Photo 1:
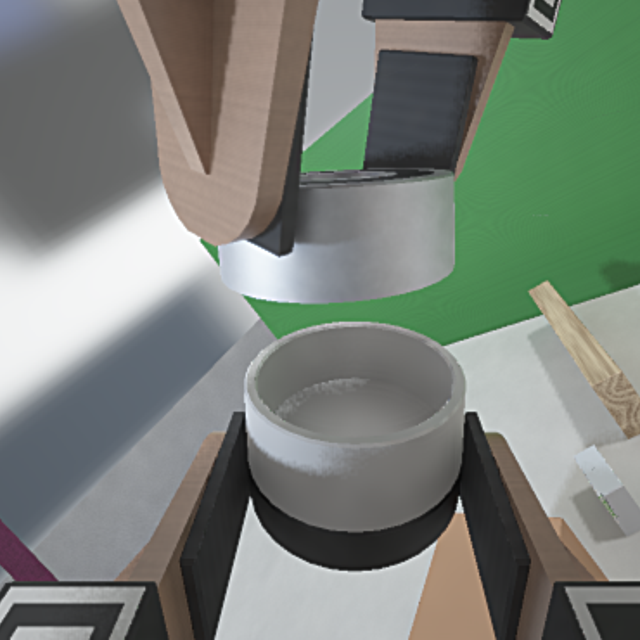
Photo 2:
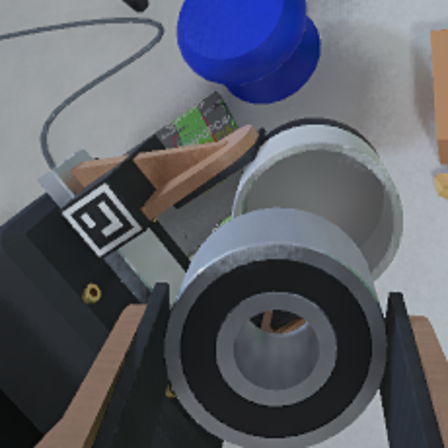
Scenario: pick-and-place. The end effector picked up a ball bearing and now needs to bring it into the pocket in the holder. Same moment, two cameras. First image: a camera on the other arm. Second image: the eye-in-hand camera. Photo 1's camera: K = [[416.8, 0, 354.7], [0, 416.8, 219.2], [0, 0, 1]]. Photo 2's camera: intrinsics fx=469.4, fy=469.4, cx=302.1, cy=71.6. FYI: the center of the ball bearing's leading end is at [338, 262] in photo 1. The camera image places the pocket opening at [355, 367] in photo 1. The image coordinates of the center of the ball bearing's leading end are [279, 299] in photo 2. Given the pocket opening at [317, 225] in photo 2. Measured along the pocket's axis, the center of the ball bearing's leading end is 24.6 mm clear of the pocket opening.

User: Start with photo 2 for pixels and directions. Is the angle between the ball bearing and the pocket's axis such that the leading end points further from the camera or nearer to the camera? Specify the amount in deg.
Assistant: 3 degrees further

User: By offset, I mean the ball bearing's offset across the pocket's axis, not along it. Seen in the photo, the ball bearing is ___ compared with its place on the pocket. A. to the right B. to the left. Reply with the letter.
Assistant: B

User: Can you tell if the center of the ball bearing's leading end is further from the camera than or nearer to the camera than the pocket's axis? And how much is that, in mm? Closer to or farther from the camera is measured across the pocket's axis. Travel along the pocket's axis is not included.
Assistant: 2.7 mm further

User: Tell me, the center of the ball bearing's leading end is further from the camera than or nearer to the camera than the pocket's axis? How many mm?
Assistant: 2.7 mm further

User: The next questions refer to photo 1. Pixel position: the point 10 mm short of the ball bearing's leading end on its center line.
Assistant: [335, 202]

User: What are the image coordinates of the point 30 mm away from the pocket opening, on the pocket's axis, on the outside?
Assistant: [355, 219]

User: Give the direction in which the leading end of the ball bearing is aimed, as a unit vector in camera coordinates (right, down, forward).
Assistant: [0.04, 0.99, 0.17]

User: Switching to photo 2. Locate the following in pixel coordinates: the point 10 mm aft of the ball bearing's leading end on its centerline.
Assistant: [277, 333]

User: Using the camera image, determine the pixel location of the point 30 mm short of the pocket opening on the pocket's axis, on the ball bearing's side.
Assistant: [326, 303]

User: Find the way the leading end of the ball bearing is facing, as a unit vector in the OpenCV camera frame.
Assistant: [-0.02, -0.10, 0.99]

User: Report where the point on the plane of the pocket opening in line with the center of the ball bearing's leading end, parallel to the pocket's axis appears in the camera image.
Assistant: [281, 236]

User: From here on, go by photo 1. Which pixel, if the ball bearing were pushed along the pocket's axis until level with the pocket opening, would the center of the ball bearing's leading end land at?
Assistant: [340, 395]

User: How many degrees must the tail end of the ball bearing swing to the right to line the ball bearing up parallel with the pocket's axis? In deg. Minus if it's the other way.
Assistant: 3

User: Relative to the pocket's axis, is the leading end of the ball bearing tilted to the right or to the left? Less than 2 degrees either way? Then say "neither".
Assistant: right
